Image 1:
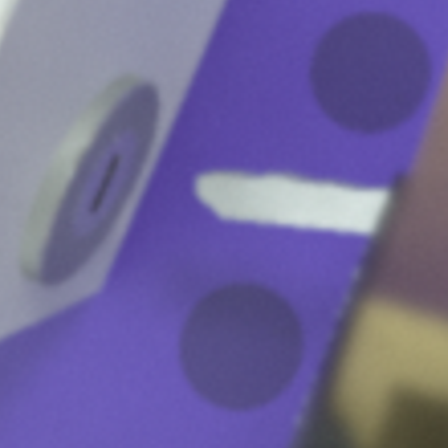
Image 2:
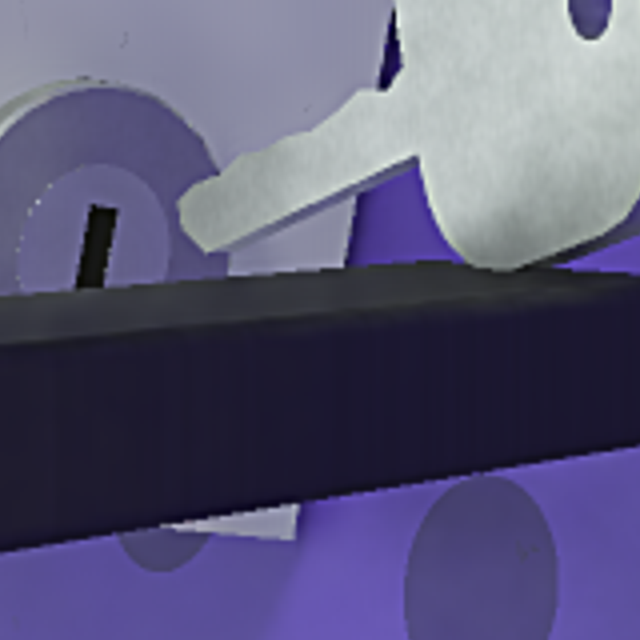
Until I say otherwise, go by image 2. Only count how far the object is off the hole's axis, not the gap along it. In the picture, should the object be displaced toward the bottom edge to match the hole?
Yes

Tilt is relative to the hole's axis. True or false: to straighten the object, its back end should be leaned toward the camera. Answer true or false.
false

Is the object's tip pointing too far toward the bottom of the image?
Yes

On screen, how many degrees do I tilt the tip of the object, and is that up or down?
17°, up

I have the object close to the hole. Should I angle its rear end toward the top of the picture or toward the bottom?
Bottom

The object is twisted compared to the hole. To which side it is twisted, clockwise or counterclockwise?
Counterclockwise
